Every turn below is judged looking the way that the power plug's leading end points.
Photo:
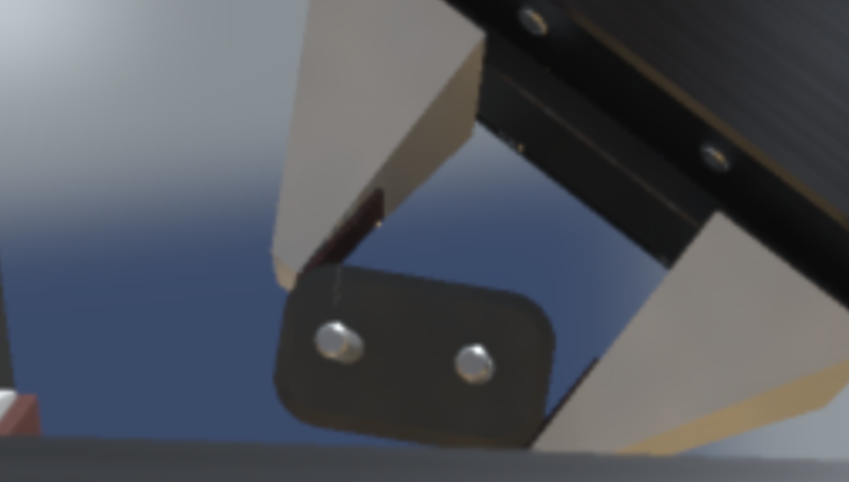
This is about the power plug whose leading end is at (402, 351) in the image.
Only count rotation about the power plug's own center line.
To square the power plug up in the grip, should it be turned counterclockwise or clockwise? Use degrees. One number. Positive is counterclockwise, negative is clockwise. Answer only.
+29
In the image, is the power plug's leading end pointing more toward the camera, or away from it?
Toward
